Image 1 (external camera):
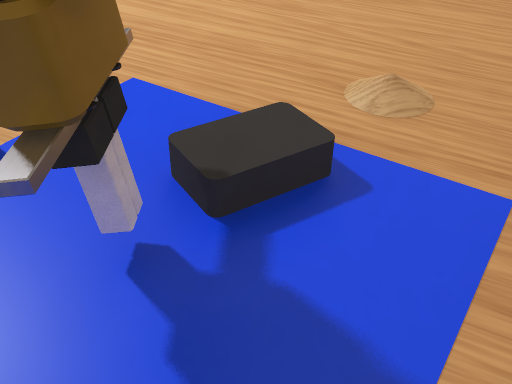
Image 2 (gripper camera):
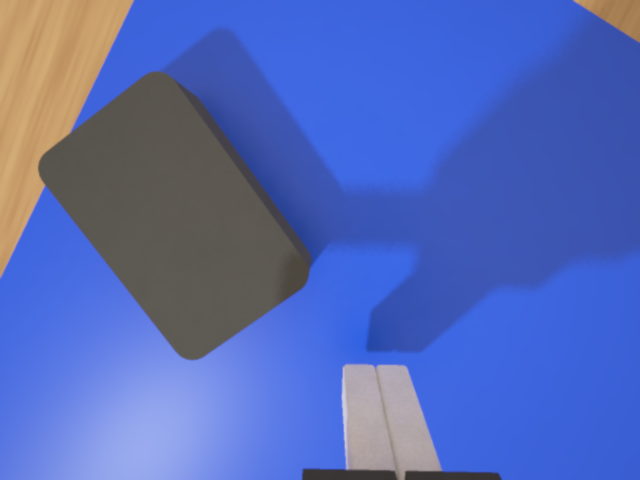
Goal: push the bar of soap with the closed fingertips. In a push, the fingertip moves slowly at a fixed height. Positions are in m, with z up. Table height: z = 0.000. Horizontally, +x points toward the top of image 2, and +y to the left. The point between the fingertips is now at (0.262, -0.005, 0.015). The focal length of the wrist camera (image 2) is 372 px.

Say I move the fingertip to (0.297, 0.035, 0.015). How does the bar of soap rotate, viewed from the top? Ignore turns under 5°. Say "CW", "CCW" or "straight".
straight

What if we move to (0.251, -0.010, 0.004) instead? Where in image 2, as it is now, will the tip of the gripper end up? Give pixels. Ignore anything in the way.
(381, 395)
